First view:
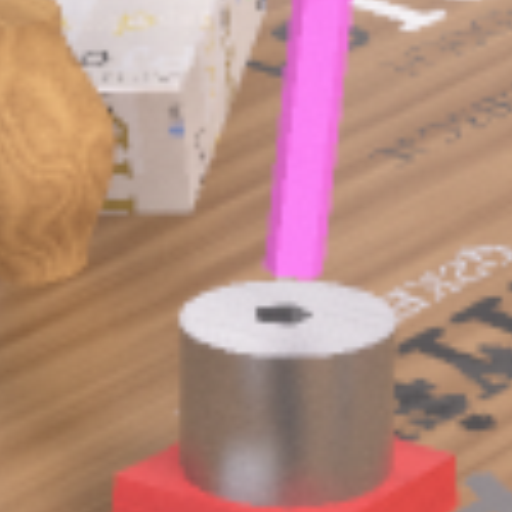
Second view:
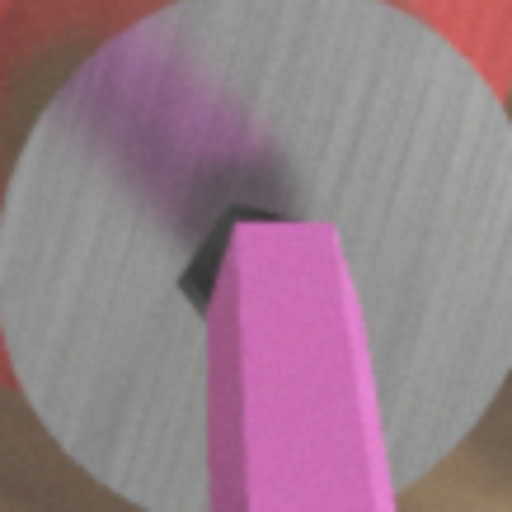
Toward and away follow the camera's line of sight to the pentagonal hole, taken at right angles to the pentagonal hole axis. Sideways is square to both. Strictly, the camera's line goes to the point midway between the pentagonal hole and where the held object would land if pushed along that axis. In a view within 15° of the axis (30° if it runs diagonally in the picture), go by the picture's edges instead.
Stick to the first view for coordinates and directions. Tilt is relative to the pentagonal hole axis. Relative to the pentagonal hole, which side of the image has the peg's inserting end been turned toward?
Left

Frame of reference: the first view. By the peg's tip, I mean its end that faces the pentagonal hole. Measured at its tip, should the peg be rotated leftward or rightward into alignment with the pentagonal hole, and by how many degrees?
Rightward, 5°

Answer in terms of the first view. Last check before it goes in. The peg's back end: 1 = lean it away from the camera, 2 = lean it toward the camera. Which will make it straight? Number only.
2

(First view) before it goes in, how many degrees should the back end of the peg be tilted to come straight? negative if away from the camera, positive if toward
+8°

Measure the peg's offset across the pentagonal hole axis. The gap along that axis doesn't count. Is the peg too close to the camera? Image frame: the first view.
Yes.

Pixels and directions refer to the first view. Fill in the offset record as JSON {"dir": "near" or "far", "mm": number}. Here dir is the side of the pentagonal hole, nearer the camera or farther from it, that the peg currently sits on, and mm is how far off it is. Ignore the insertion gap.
{"dir": "near", "mm": 1}

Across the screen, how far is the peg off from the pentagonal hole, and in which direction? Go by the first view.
1 mm to the right
